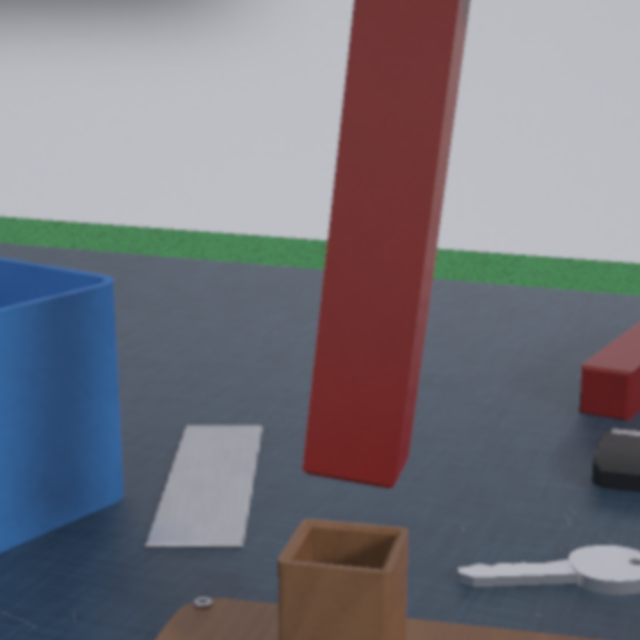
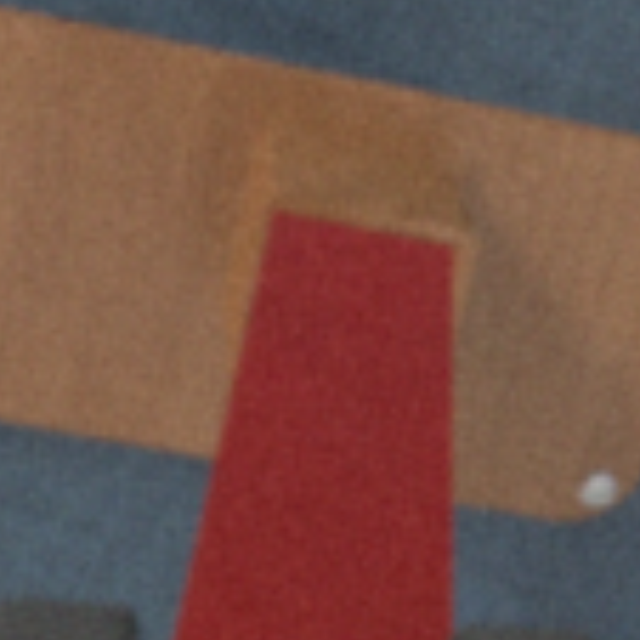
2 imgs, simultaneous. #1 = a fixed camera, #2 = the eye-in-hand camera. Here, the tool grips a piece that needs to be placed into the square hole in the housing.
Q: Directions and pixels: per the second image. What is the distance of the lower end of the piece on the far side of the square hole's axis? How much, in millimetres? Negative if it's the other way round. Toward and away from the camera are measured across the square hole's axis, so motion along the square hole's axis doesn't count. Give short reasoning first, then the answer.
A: The second image: tip at (344, 310), square hole at (352, 316)
The first image: tip at (356, 469), square hole at (344, 544)
Let g be the gap along the axis, d the offset away from the second image's camera, and s the offset to the right in the second image
s ≈ -0.6 mm
In the second image it looks -0.8 mm out along the axis: 0.32 g + 0.95 d = -0.8
In the first image it looks 14.3 mm out along the axis: 0.91 g + 0.4 d - 0.08 s = 14.3
Solving: g = 18.8 mm, d = -7.2 mm
Final answer: -7.2
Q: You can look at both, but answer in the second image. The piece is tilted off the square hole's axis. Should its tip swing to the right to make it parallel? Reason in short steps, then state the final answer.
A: Tip at (344, 310)
50 mm back along its center line: (318, 521)
If it were straight, that would be at (386, 513)
The difference has a component of 68.0 px to the left
At about 12.84 px/mm, that's 68.0 / 12.84 = 5.3 mm
Its back end leans asin(5.3 / 50) = 6° that way, so its tip points to the right
Final answer: No
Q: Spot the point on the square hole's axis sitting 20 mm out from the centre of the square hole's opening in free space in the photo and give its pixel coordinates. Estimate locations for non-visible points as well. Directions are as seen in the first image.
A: (345, 450)
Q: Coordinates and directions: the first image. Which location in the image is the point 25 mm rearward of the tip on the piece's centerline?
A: (371, 342)
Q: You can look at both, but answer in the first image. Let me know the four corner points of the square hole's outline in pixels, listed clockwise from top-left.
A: (311, 523), (397, 531), (380, 567), (289, 558)
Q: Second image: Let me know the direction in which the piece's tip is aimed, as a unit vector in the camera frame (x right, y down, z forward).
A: [0.07, -0.48, 0.87]
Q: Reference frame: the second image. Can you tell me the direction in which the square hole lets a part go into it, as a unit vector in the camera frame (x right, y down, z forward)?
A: [-0.03, -0.47, 0.88]
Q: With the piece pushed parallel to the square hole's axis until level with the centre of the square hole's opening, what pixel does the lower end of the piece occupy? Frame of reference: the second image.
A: (333, 252)
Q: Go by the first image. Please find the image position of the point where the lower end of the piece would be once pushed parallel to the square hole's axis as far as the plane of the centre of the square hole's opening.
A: (355, 559)
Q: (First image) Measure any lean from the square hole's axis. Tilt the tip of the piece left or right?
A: Right
